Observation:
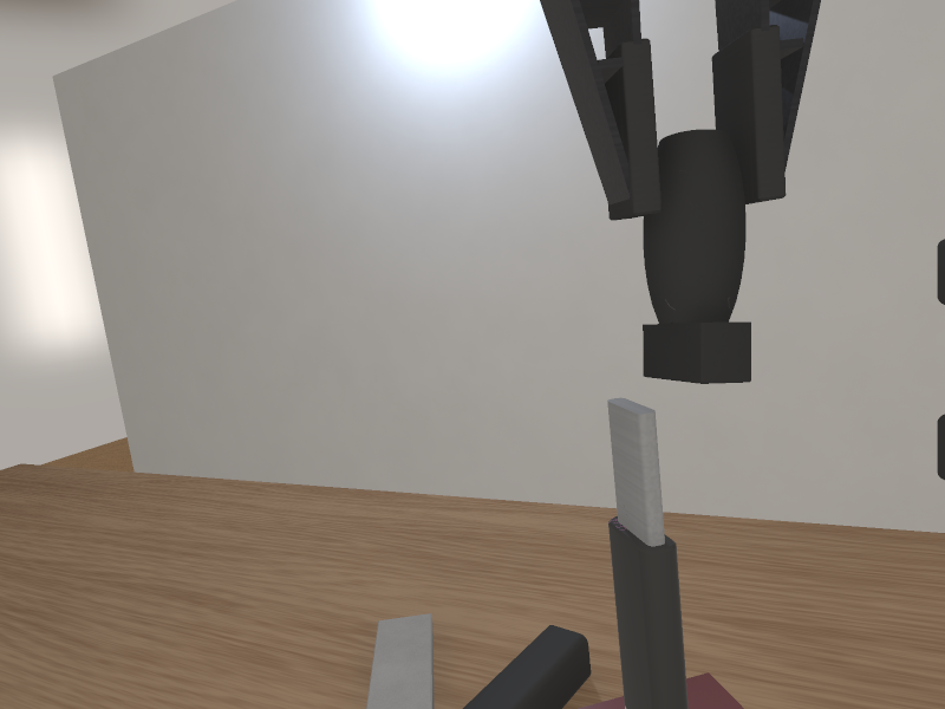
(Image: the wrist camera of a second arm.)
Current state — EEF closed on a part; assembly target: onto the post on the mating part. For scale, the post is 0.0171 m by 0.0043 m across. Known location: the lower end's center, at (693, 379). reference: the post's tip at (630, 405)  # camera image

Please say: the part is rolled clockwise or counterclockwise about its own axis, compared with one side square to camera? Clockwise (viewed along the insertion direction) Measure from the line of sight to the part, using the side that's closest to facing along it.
counterclockwise
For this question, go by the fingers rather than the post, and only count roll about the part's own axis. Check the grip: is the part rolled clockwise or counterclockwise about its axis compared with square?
counterclockwise
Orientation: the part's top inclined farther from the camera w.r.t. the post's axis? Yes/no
yes
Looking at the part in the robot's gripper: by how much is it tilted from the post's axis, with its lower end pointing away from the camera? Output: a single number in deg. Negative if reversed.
-8.0
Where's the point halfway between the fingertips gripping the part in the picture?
(692, 209)
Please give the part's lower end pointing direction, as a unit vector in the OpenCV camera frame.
[0.01, 1.00, 0.04]
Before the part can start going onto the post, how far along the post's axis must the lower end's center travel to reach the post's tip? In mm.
5.0 mm
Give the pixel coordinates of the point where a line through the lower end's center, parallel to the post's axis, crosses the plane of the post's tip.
(694, 401)
